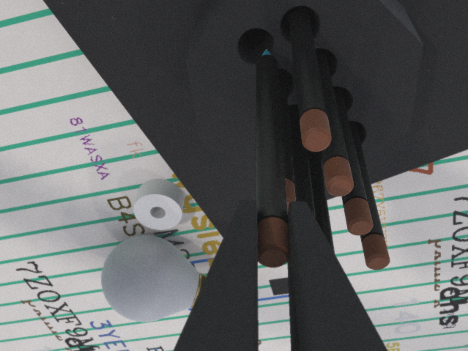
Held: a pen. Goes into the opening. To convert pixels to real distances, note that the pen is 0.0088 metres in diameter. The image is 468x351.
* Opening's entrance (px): (256, 47)
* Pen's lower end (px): (266, 50)
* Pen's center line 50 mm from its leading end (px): (268, 113)
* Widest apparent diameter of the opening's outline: 37 px
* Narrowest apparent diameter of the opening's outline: 36 px
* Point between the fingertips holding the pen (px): (271, 214)
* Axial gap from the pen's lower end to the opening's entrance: 2.1 mm
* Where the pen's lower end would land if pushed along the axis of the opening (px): (266, 47)
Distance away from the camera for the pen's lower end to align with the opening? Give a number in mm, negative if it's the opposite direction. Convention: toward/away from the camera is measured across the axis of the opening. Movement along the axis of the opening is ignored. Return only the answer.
-0.5
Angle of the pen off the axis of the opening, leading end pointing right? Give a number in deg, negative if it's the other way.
0
